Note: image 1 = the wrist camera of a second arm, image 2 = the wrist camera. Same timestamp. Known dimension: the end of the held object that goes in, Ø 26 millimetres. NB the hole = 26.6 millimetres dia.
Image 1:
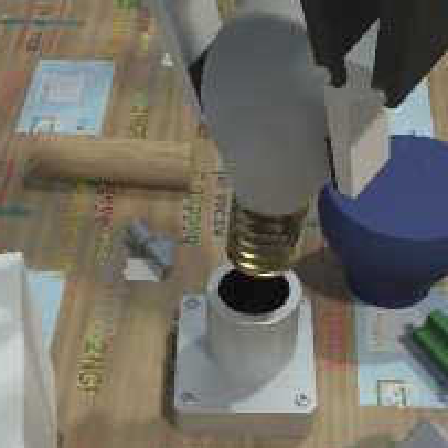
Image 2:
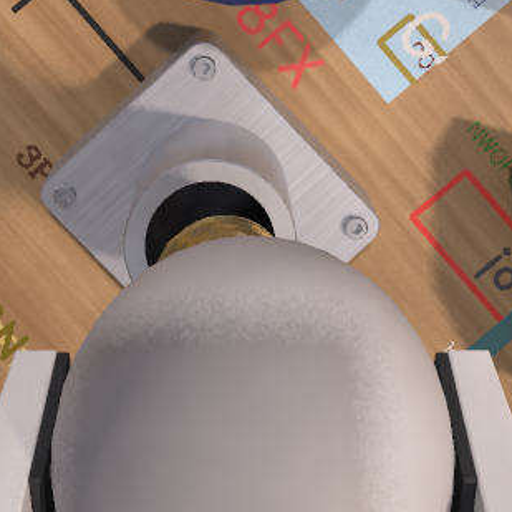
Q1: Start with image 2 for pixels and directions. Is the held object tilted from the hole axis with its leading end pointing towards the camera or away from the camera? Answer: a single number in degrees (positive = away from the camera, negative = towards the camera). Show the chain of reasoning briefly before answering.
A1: Leading end at (222, 281)
50 mm back along its center line: (247, 417)
If it were straight, that would be at (223, 444)
The difference has a component of 26.0 px towards the camera
At about 7.17 px/mm, that's 26.0 / 7.17 = 3.6 mm
Its rear end leans asin(3.6 / 50) = 4° that way, so its leading end points away from the camera
Answer: +4

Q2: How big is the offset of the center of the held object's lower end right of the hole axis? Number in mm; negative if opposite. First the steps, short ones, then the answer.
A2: Leading end at (222, 281), hole at (210, 245)
Gap along the axis ≈ 17.0 mm
Pushed straight in, it lands at (222, 244)
Its miss has a component of 12.2 px right
Scale that way ≈ 4.92 px/mm
Offset = 12.2 / 4.92 = 2.5 mm
Answer: +2.5

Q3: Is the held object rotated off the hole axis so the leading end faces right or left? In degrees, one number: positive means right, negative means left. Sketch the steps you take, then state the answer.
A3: Leading end at (222, 281)
50 mm back along its center line: (247, 417)
If it were straight, that would be at (223, 444)
The difference has a component of 24.1 px right
At about 7.43 px/mm, that's 24.1 / 7.43 = 3.2 mm
Its rear end leans asin(3.2 / 50) = 4° that way, so its leading end points left
Answer: -4
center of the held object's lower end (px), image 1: (261, 254)
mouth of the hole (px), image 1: (254, 289)
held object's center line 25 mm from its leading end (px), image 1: (272, 191)
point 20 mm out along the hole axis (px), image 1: (256, 244)
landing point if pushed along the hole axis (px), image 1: (259, 292)

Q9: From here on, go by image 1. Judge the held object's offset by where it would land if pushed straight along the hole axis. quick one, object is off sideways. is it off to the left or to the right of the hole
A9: to the right

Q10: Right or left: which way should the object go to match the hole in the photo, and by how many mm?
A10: Left, 2.0 mm
